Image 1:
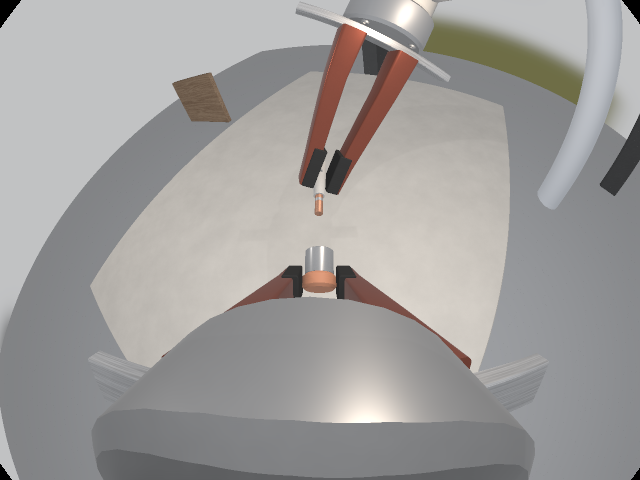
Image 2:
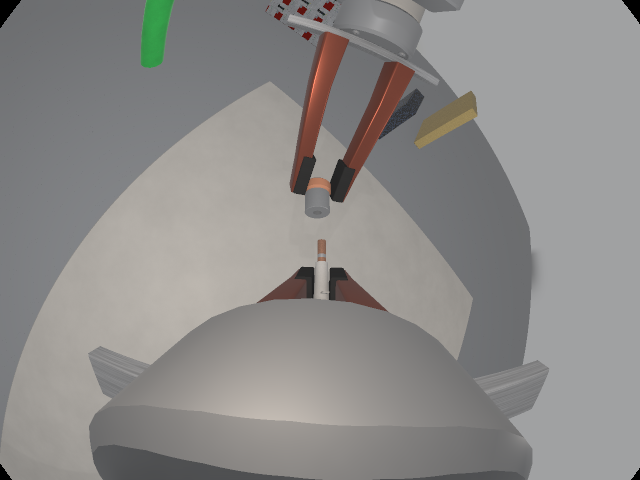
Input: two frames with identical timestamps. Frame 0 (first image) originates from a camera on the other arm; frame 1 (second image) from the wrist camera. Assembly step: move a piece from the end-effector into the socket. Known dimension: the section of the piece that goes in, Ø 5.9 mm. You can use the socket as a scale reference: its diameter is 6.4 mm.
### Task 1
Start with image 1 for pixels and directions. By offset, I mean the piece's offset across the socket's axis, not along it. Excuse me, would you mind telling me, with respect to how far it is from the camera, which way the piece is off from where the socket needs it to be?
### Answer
Too near the camera

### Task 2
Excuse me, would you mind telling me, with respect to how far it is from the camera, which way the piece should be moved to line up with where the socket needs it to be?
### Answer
Farther from the camera
